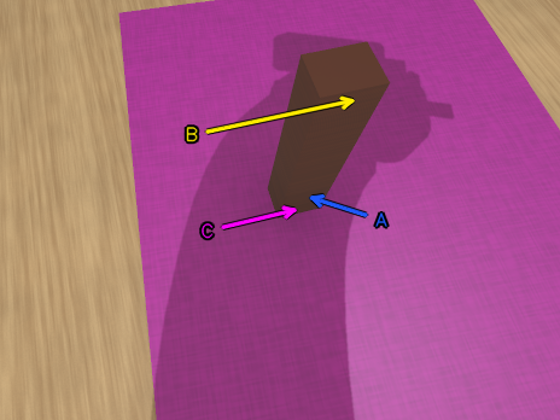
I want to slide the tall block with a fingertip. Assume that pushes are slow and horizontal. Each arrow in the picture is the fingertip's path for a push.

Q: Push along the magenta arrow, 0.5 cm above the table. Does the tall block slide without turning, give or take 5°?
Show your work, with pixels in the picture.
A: The push goes from (223, 227) to (294, 210).
In the picture, it goes mostly right.
The center of mass is at (312, 149). Projected to the push's height, it's at (294, 195).
The push's line passes below the center of mass.
Pushing right, below the center of mass, turns it counterclockwise.
Answer: No
